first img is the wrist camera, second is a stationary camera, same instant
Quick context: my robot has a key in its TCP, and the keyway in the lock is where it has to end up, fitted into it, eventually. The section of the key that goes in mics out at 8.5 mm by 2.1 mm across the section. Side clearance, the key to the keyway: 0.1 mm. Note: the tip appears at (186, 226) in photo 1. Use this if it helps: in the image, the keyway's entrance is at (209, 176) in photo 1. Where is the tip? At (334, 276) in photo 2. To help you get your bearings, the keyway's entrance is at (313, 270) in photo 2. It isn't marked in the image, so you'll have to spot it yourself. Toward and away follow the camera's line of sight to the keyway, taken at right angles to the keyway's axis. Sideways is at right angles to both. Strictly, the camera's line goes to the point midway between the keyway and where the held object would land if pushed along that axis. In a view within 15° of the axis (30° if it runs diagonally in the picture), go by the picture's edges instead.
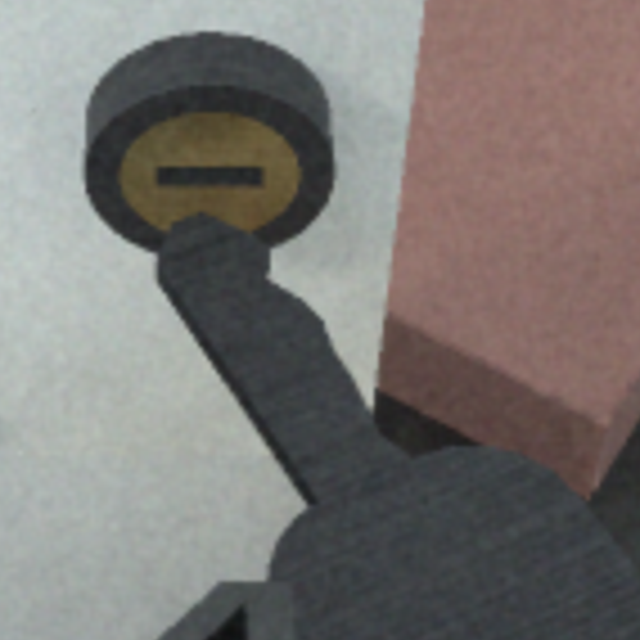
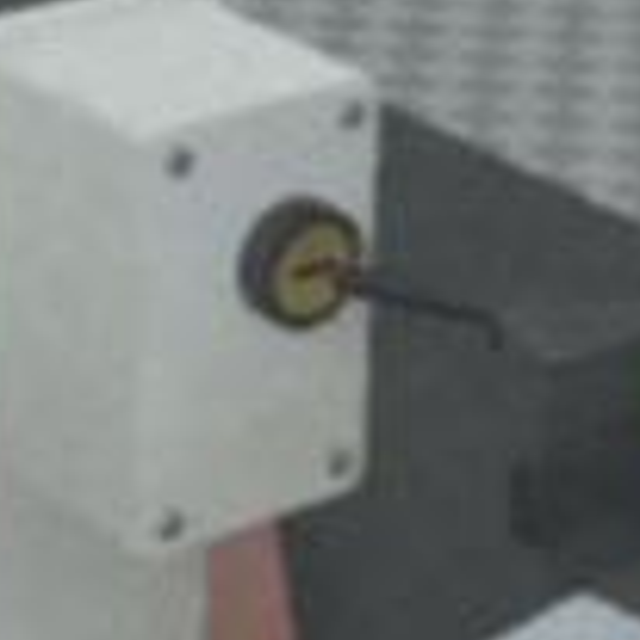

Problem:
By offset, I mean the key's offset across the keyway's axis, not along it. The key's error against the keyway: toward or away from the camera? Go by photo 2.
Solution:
Toward
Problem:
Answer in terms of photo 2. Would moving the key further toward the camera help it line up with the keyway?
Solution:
No
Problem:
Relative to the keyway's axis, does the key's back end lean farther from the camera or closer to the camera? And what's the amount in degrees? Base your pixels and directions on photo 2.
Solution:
22 degrees farther
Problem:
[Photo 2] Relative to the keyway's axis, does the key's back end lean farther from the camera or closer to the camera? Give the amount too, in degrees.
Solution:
22 degrees farther
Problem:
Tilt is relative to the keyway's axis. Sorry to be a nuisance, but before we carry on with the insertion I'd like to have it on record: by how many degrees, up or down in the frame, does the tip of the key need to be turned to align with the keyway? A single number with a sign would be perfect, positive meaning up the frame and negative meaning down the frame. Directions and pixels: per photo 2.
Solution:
+16°
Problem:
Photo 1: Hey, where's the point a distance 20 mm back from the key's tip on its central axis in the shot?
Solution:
(318, 412)
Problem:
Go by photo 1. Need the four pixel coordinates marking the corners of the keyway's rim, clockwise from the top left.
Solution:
(155, 165), (264, 167), (263, 187), (155, 186)
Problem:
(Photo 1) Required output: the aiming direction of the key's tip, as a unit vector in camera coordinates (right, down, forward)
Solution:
[-0.46, -0.54, 0.70]
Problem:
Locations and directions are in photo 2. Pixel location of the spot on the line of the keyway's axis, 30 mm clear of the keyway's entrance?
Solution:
(441, 338)
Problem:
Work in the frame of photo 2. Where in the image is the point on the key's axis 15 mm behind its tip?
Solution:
(426, 294)
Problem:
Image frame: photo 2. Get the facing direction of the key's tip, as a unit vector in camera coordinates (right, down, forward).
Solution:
[-0.94, -0.13, 0.32]
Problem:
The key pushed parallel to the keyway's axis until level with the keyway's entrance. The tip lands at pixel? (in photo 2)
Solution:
(303, 260)
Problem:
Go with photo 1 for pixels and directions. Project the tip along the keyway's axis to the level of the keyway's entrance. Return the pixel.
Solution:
(185, 158)
